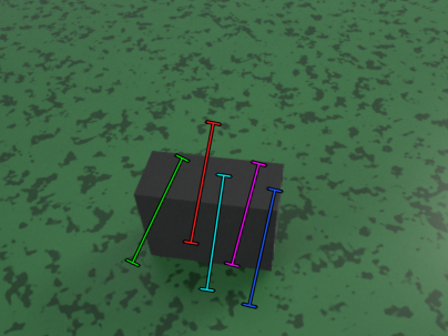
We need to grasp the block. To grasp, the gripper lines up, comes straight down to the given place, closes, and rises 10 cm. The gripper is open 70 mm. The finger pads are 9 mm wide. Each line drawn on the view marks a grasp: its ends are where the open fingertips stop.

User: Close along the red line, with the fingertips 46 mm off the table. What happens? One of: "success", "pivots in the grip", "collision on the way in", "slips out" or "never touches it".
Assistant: never touches it
